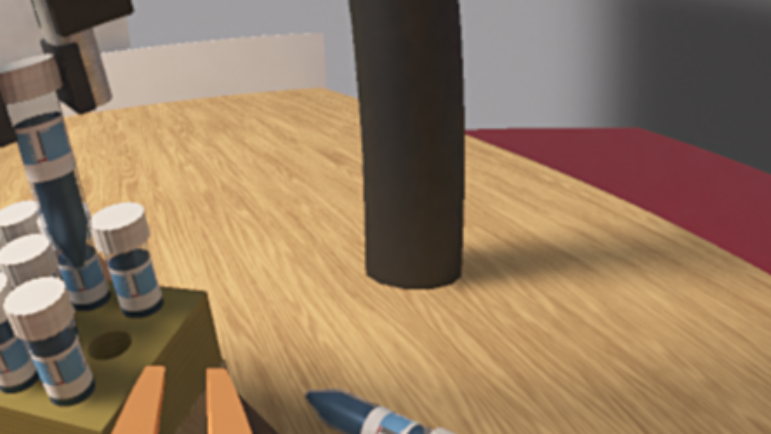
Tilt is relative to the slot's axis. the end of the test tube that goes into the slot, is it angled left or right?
left
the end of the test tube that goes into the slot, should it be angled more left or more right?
right
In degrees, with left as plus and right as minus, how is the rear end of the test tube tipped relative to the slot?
-2.0°
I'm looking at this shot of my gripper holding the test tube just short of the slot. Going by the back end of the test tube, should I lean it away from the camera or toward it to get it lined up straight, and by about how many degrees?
Toward the camera, 3.5°
